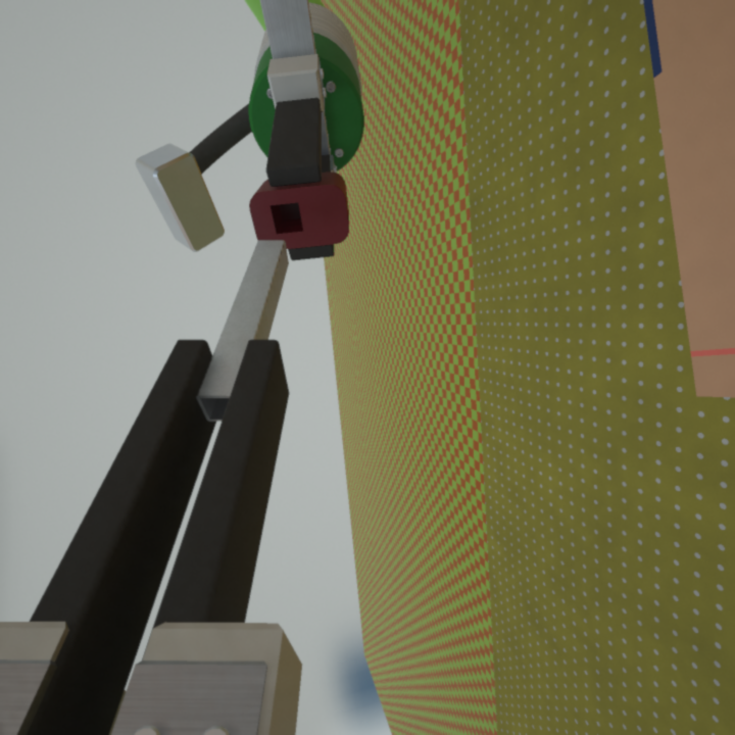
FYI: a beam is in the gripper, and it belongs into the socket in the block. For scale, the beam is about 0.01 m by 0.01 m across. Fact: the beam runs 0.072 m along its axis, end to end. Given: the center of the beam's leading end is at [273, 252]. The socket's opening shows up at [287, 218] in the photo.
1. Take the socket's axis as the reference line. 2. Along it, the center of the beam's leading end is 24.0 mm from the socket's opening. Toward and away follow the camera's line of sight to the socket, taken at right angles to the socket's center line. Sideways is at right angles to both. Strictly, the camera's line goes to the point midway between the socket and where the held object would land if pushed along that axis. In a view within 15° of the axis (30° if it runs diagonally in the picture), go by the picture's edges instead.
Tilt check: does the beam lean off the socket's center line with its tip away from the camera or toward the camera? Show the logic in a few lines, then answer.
If it were straight, the beam would be seen about 22° from end-on
It's seen about 33° from end-on
Its rear end leans 33 - 22 = 11° away from the camera, so its tip points toward the camera
Answer: Toward
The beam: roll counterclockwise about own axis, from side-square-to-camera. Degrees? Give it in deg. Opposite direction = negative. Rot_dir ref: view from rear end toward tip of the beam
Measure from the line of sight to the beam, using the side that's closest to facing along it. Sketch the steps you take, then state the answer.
Across its tip, its midline runs from [259, 252] to [287, 252]
Square to the camera, that would run from [260, 247] to [286, 257]
So it's rolled about 25° counterclockwise
Answer: 25
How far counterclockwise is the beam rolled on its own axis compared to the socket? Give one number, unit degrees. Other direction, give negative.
-5
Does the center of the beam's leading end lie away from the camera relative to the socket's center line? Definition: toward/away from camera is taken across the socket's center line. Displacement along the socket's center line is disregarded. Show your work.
Tip at [273, 252], socket at [287, 218]
Gap along the axis ≈ 24.0 mm
Pushed straight in, it lands at [281, 232]
Its miss has a component of 14.6 px away from the camera
Scale that way ≈ 2.38 px/mm
Offset = 14.6 / 2.38 = 6.1 mm
Answer: Yes
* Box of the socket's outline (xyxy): [269, 202, 303, 234]
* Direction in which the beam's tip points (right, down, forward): [0.01, -0.72, 0.69]
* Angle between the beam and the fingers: 2 degrees
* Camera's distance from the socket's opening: 17.8 cm
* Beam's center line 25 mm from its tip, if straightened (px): [261, 280]
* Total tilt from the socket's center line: 11 degrees
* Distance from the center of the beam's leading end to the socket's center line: 6.1 mm
